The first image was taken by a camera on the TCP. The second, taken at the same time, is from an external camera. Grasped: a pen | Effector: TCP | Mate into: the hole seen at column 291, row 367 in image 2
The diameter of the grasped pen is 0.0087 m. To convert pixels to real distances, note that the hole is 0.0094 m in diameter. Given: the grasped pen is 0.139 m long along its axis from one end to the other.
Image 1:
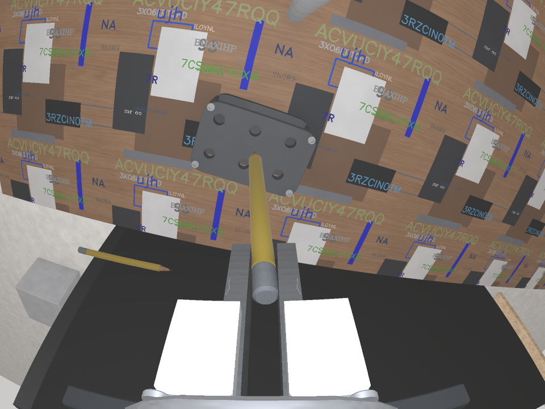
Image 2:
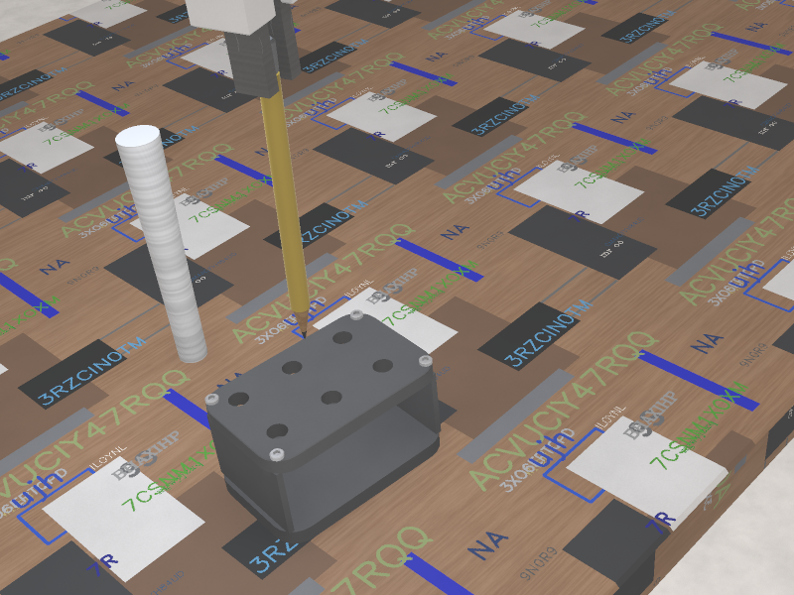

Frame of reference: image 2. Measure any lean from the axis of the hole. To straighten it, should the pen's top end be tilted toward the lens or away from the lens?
Toward the lens, 2.3 degrees.
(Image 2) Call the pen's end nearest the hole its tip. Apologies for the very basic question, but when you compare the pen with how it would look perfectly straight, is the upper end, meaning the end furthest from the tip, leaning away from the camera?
Yes
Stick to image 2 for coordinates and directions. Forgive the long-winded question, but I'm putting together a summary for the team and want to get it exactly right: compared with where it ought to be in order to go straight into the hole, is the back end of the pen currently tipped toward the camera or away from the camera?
Away
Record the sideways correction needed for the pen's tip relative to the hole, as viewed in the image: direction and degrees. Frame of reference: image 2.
Right, 1.9°
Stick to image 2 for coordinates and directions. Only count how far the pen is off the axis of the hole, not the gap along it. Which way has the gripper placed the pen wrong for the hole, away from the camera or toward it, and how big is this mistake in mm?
Toward the camera, 6.9 mm.
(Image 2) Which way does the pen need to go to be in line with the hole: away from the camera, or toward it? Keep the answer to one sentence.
It needs to go away from the camera.
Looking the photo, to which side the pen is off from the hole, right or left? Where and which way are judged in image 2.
Right
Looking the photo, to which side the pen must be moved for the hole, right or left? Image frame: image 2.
Left
